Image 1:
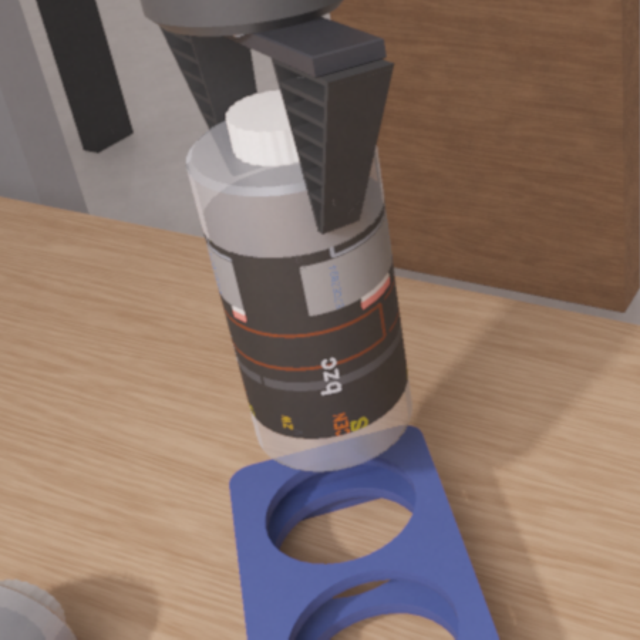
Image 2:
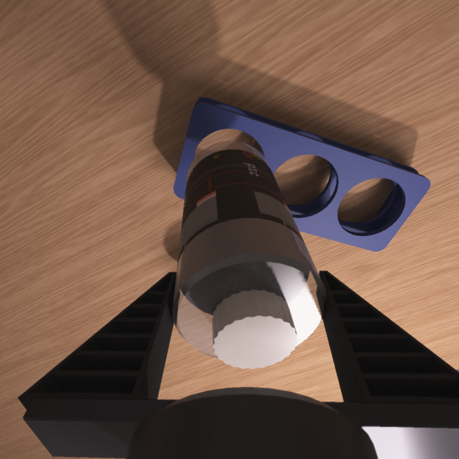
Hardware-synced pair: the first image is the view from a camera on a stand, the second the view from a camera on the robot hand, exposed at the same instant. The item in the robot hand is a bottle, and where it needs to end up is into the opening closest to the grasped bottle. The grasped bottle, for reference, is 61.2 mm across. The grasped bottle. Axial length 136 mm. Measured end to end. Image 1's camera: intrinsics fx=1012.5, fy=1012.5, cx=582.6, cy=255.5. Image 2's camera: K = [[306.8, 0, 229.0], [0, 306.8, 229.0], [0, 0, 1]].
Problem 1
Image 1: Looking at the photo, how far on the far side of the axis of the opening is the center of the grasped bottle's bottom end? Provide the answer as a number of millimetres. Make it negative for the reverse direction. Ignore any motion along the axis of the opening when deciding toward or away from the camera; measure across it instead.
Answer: 2.1
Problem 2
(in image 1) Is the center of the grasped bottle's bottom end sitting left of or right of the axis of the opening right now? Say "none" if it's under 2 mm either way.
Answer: Right
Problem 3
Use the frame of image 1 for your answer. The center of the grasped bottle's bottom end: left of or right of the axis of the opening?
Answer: Right
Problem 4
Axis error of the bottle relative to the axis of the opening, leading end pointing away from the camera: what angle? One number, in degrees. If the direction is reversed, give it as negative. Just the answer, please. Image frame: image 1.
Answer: 3
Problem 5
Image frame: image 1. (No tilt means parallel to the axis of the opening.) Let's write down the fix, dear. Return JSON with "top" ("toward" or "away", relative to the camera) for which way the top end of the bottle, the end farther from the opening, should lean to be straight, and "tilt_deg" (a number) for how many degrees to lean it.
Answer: {"top": "away", "tilt_deg": 3}
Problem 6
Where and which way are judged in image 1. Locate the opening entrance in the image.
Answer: (341, 506)
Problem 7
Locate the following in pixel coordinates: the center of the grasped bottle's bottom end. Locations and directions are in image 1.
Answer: (335, 418)
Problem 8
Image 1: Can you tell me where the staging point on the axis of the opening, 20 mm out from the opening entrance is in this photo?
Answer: (333, 470)
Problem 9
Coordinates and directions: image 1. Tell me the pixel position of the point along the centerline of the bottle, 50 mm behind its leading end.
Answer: (316, 319)
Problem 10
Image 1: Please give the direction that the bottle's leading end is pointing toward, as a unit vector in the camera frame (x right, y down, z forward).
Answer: [0.01, 0.82, 0.57]
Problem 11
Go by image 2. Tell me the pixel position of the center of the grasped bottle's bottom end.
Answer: (229, 181)
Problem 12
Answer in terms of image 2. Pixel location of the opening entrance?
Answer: (229, 165)
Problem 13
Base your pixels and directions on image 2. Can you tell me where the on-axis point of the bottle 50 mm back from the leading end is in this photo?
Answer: (235, 217)
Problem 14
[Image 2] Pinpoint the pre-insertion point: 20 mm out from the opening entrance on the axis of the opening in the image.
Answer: (229, 175)
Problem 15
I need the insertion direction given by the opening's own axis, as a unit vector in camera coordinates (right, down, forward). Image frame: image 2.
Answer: [-0.01, -0.55, 0.84]
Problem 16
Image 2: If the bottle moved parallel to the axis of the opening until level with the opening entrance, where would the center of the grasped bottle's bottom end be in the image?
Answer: (228, 159)
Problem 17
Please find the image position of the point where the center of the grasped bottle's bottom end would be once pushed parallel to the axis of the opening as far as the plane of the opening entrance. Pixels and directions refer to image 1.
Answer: (352, 499)
